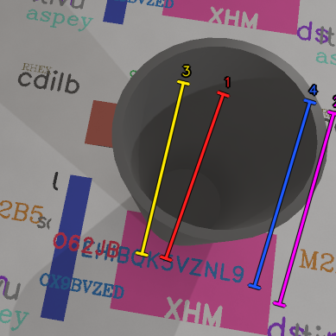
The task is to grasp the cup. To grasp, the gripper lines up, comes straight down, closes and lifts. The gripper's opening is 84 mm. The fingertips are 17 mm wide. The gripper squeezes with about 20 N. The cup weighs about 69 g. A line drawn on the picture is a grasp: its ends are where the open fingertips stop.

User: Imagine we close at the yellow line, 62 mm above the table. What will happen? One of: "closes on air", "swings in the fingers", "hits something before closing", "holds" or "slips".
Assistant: holds
